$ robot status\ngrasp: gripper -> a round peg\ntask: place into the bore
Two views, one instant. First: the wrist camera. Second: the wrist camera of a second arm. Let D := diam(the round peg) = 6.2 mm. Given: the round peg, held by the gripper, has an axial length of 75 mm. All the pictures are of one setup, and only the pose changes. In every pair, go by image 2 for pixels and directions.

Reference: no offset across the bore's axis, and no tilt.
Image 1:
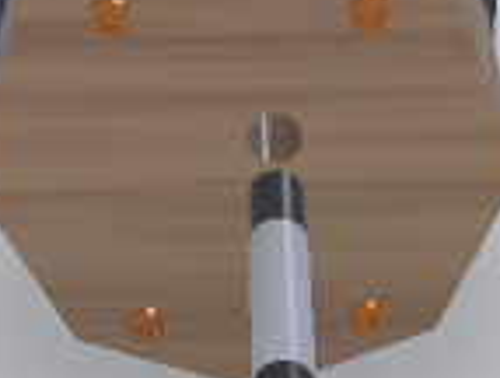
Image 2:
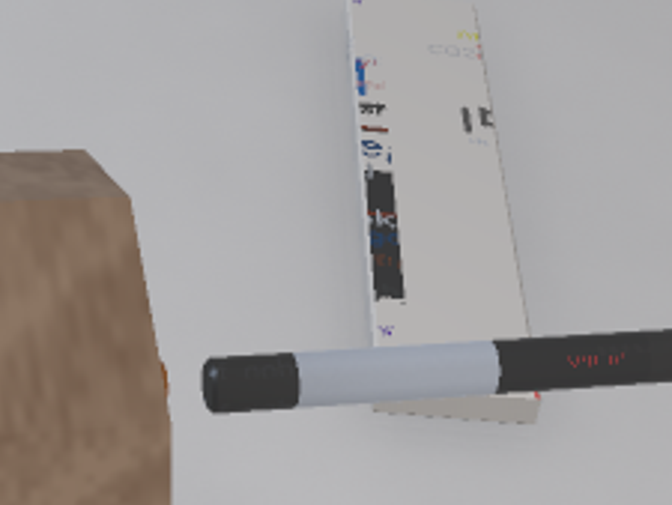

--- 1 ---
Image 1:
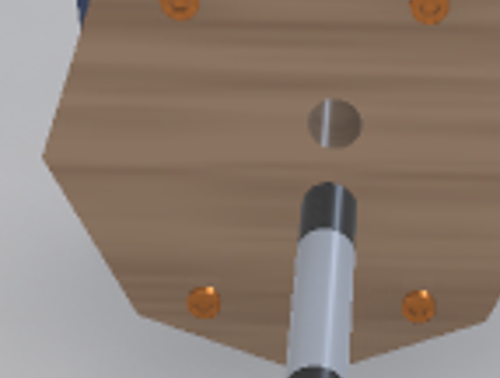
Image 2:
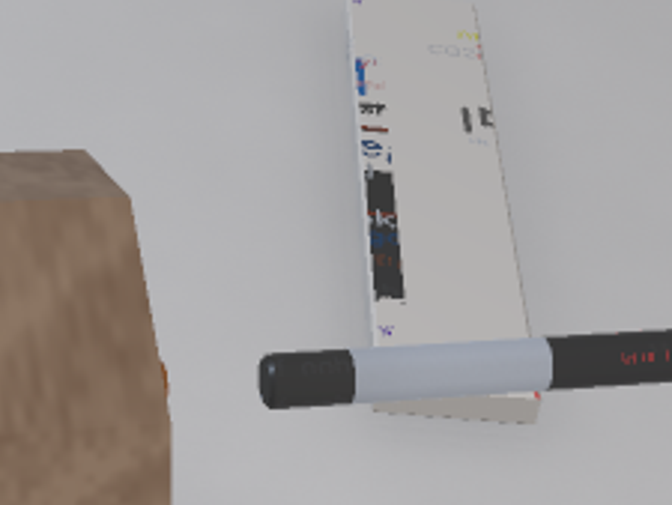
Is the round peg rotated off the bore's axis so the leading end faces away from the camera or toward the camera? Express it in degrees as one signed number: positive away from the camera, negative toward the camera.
0
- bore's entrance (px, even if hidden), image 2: (108, 392)
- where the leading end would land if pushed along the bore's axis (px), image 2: (108, 392)
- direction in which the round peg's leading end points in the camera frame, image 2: [-0.96, 0.09, -0.27]
